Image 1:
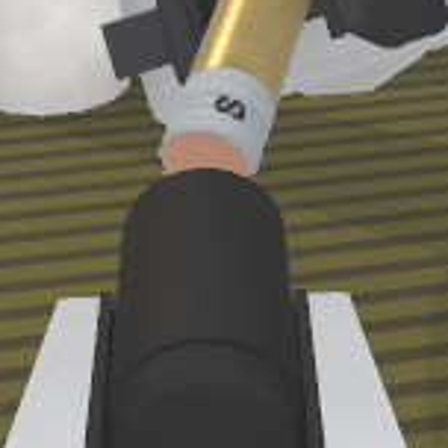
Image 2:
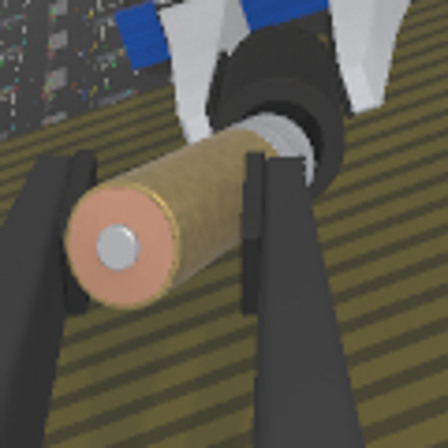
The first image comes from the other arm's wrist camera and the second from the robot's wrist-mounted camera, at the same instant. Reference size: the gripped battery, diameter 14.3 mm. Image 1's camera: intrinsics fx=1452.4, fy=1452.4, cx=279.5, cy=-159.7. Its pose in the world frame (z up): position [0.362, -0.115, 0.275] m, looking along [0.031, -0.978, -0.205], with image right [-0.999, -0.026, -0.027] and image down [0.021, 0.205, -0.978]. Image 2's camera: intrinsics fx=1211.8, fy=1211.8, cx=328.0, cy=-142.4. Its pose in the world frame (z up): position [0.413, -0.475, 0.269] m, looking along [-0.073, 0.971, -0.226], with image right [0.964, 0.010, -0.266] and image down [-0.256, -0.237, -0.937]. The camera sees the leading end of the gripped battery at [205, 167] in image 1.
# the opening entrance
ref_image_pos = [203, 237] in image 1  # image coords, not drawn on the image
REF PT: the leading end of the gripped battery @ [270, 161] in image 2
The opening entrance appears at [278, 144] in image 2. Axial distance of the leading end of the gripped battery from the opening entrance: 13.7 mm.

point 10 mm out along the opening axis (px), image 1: [203, 195]
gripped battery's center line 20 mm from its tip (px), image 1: [238, 74]
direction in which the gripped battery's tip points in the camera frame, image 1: [-0.21, 0.53, -0.82]
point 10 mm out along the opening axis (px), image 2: [277, 165]
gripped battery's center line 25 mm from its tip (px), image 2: [206, 197]
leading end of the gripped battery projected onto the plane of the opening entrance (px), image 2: [272, 132]
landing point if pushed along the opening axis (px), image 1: [206, 223]
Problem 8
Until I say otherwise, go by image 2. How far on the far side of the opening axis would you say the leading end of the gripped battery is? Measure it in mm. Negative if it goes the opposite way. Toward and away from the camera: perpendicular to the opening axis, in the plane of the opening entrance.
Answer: -2
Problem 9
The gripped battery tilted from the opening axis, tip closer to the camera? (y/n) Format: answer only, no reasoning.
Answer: no
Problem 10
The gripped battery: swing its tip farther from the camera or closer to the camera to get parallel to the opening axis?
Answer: closer
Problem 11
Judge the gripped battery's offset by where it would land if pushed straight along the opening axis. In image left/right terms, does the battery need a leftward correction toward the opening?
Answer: No
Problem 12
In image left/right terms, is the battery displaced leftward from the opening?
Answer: Yes
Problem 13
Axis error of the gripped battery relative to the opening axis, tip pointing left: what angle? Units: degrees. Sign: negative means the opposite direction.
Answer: -19
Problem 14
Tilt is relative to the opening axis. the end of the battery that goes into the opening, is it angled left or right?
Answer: right
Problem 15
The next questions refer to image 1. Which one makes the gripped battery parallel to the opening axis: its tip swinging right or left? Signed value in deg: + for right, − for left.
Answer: 15
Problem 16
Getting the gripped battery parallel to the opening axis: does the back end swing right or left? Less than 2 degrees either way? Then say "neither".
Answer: left
